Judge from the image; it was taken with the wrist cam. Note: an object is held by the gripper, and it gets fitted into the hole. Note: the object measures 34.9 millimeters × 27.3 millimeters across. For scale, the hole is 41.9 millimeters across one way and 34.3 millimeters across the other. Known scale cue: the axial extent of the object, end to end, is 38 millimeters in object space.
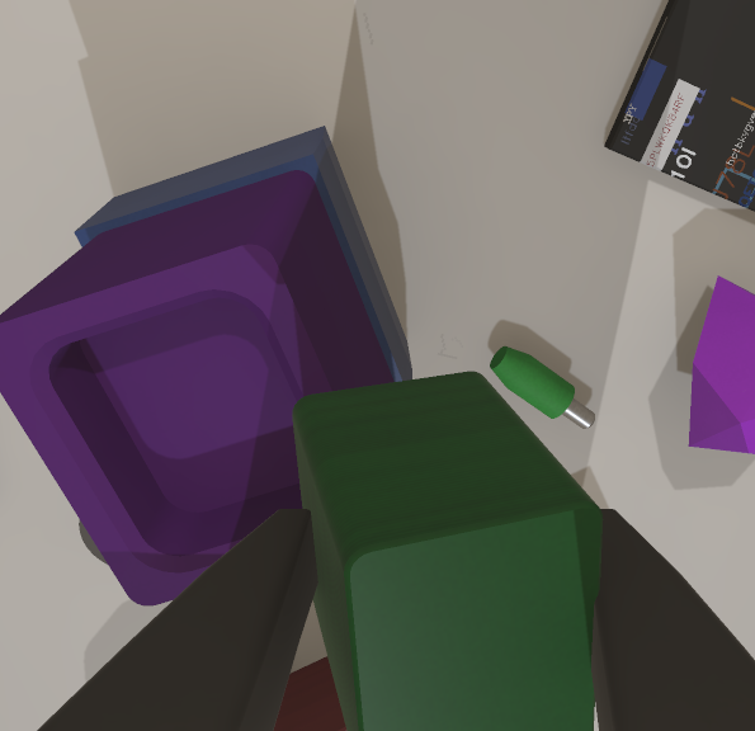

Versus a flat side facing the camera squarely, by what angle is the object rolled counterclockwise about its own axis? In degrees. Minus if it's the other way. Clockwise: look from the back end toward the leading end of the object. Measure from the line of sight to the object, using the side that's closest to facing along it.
-19
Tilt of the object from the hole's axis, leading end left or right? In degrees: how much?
left, 14°
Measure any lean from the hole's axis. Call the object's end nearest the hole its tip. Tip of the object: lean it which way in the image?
Right
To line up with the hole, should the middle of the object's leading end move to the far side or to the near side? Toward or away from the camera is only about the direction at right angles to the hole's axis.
far side
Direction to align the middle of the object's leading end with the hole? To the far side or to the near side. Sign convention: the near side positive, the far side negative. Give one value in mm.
-10.5
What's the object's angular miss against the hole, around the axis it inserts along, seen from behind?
17 degrees clockwise
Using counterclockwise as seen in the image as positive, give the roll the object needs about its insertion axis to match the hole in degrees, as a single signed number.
17
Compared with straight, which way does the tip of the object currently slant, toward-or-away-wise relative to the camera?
Away from the camera
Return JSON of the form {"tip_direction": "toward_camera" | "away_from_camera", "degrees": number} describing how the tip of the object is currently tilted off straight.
{"tip_direction": "away_from_camera", "degrees": 7}
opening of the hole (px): (195, 441)
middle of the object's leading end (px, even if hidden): (398, 492)
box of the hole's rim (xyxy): [28, 292, 344, 571]
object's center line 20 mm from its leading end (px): (436, 570)
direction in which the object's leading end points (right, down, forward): [-0.34, -0.36, 0.87]
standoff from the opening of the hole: 17.8 mm
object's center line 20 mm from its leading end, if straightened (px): (393, 580)
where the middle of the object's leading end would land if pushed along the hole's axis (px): (401, 432)
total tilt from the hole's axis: 16°
